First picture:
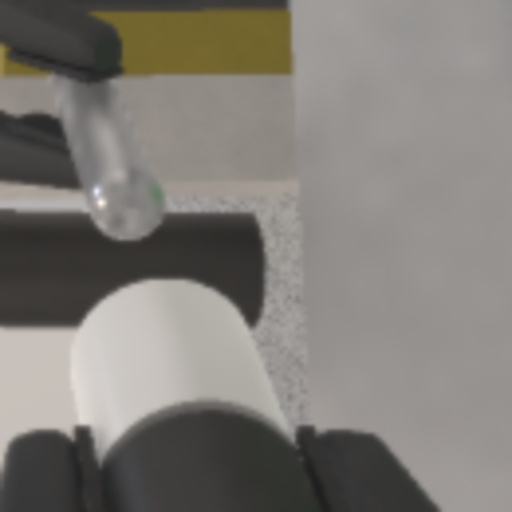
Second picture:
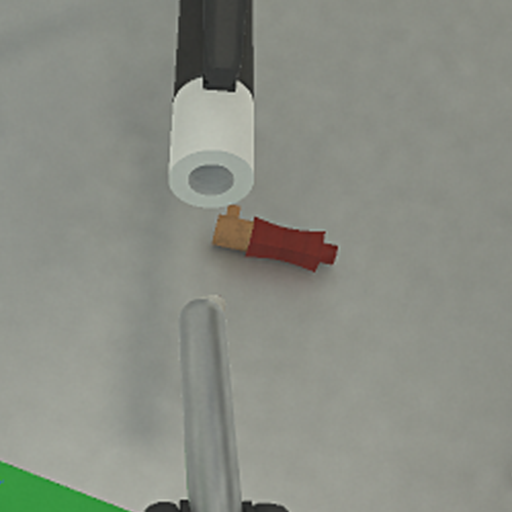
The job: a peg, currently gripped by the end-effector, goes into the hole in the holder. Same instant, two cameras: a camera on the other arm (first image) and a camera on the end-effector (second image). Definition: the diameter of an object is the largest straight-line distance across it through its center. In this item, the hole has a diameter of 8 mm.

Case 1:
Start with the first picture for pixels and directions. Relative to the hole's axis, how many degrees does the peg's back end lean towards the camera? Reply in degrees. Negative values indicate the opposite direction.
-5

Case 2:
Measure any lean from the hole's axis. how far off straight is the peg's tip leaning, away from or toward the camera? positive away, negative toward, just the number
-5°

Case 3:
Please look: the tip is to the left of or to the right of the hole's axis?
Right

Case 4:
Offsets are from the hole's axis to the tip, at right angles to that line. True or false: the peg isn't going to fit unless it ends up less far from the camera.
False

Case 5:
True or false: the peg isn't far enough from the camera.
True

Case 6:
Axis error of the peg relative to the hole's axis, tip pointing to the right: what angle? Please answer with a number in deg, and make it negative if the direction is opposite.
1

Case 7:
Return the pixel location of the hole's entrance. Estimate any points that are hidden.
[161, 359]

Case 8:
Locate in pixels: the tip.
[131, 215]

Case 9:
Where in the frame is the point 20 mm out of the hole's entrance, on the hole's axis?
[128, 248]

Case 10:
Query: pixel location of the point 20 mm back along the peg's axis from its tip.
[107, 150]

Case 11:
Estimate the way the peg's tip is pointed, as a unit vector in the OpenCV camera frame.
[0.00, 0.31, -0.95]

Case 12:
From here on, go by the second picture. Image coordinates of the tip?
[200, 302]

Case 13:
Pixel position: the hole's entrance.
[211, 180]

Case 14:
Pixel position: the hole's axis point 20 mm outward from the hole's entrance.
[208, 274]

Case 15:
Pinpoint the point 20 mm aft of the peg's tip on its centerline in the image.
[208, 416]

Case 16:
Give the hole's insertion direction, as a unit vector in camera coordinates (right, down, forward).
[0.09, -0.87, 0.49]

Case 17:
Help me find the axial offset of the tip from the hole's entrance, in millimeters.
24.9

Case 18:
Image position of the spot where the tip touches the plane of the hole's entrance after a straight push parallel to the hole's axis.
[204, 183]

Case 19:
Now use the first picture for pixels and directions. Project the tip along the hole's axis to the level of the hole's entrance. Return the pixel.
[173, 348]

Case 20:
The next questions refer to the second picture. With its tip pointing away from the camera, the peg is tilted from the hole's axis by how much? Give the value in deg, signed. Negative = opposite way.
-1

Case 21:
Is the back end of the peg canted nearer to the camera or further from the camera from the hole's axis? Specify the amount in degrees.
1° further

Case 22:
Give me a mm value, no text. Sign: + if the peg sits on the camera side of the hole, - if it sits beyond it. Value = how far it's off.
-0.8

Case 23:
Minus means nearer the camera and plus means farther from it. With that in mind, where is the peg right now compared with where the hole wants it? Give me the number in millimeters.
+0.8 mm

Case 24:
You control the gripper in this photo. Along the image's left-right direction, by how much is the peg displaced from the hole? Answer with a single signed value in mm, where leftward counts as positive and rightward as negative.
+1.2 mm

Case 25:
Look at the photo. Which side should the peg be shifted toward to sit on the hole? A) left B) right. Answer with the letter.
B
